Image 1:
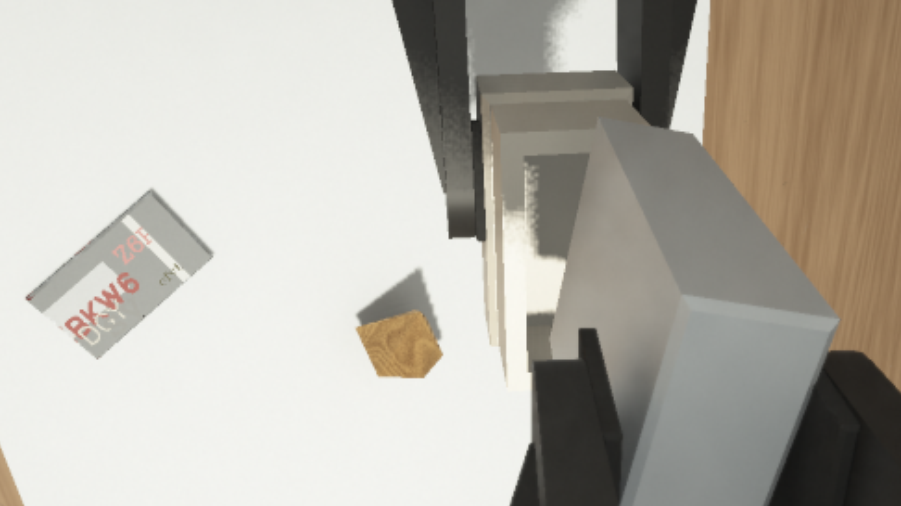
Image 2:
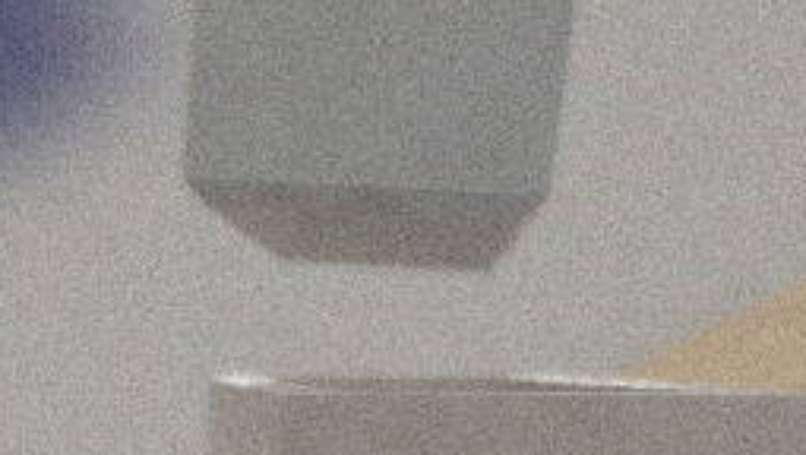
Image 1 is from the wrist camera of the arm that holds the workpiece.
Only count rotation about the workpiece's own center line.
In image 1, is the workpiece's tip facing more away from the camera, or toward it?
away
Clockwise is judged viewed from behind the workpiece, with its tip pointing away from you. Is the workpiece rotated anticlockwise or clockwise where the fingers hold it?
clockwise
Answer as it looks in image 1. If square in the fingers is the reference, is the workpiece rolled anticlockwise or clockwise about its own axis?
clockwise
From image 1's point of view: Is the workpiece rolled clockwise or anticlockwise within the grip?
clockwise
